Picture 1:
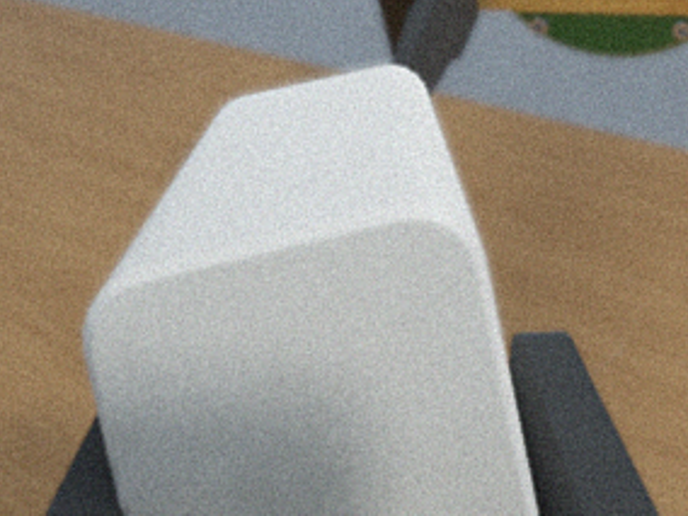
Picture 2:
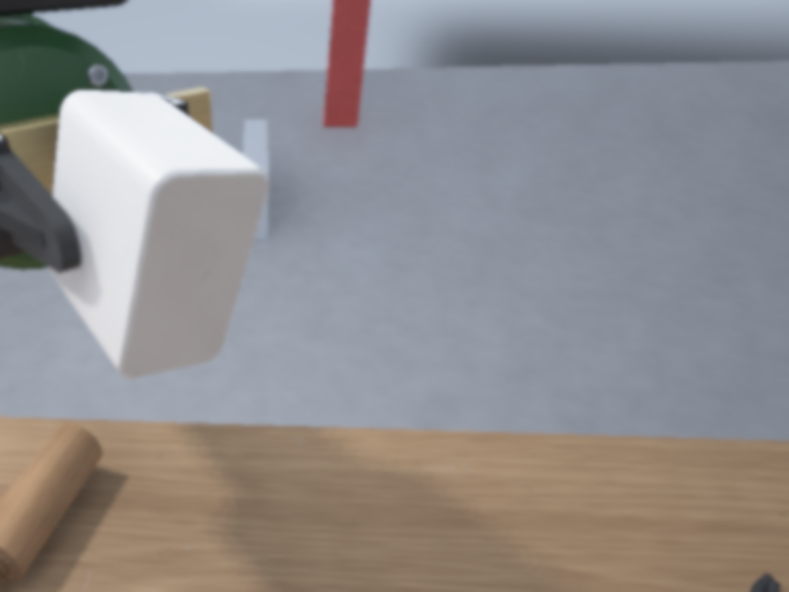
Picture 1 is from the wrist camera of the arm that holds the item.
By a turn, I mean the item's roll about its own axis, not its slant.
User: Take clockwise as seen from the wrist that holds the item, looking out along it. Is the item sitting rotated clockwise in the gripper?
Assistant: No
